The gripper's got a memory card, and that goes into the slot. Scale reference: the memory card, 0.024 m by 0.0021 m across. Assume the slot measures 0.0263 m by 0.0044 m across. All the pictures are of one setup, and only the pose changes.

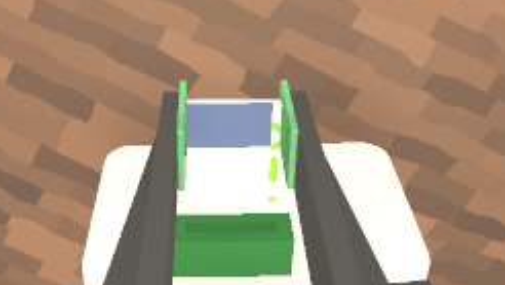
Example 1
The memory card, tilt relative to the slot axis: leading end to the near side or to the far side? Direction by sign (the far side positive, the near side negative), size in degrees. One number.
0

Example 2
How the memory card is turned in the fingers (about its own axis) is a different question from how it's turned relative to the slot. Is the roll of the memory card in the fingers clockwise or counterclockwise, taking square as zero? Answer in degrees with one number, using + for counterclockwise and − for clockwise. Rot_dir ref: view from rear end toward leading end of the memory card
0

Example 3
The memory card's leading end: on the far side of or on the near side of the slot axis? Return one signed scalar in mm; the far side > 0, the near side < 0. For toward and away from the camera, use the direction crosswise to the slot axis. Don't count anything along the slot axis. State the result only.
0.0

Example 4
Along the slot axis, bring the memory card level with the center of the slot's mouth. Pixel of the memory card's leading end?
(231, 227)

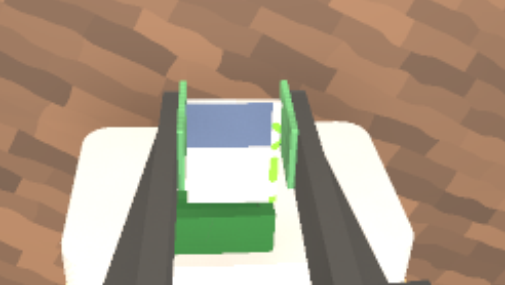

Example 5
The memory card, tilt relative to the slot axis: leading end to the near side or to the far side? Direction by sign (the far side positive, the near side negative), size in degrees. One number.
0

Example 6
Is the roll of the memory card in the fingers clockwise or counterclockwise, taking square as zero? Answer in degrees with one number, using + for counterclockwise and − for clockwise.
0

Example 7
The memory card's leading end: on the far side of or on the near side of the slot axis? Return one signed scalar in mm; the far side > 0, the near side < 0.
-1.8

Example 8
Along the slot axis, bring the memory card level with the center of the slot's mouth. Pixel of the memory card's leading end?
(231, 207)

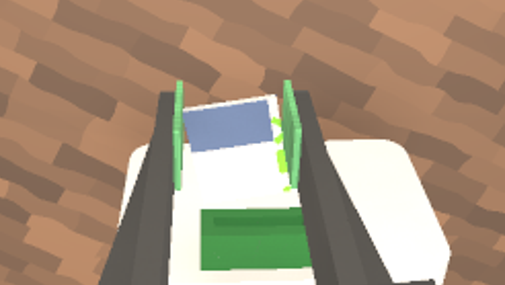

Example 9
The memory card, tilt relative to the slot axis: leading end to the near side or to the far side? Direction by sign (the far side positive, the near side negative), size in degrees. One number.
+5

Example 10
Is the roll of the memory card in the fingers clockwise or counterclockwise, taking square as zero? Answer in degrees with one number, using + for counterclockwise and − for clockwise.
0

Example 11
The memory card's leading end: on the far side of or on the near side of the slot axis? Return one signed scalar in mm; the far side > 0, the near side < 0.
-3.5

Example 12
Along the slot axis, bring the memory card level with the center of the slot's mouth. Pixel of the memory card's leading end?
(245, 228)

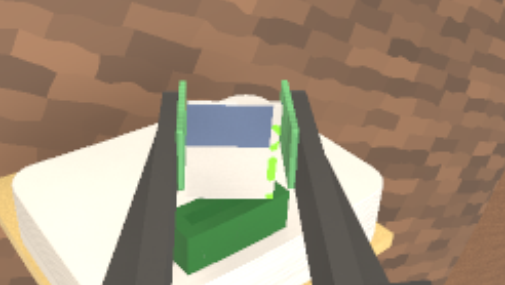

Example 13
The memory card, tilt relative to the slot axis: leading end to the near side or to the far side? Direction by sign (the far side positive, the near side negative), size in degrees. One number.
+3

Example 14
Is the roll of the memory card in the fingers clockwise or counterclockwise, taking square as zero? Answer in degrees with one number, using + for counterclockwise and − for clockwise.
0

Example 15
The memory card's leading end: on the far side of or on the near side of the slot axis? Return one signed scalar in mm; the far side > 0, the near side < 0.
+2.3

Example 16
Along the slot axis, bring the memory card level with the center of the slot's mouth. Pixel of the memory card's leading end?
(228, 197)
